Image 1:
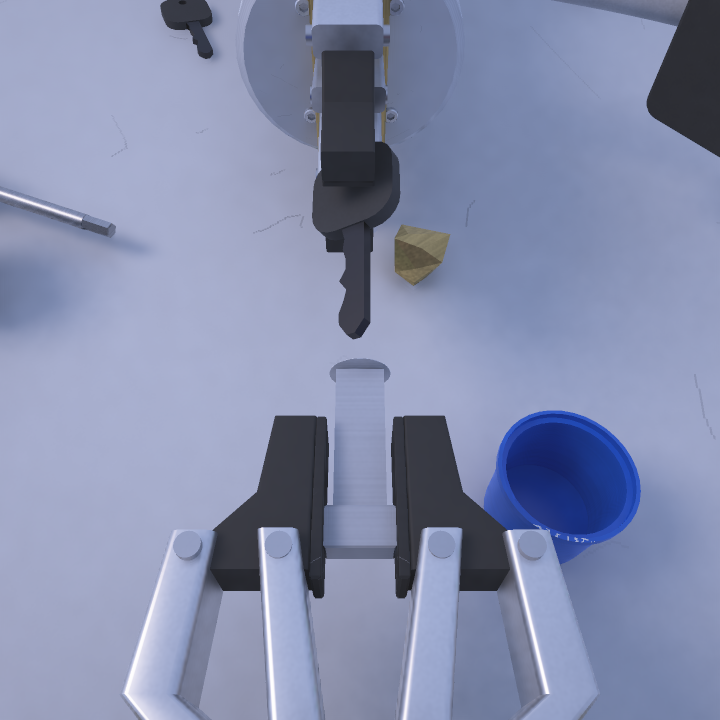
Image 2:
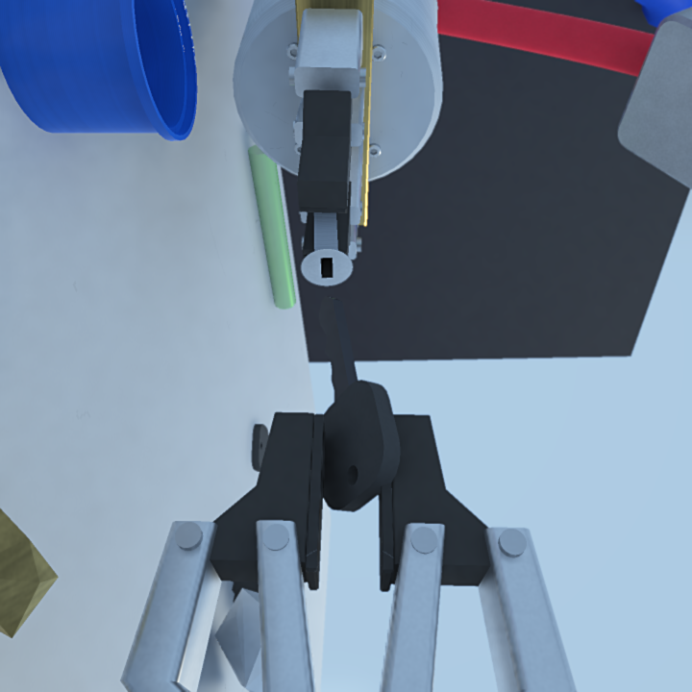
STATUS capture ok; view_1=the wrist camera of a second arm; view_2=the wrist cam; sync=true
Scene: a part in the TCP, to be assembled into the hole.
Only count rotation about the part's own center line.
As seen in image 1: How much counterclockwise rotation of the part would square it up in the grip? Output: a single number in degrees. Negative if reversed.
-31
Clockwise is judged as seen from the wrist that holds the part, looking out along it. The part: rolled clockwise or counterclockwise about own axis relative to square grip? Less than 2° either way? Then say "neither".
Clockwise
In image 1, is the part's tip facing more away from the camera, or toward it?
Toward
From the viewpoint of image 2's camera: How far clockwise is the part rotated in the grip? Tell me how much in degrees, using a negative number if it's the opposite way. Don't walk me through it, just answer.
31
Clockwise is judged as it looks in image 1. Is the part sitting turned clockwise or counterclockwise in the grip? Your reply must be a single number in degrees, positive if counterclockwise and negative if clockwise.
31
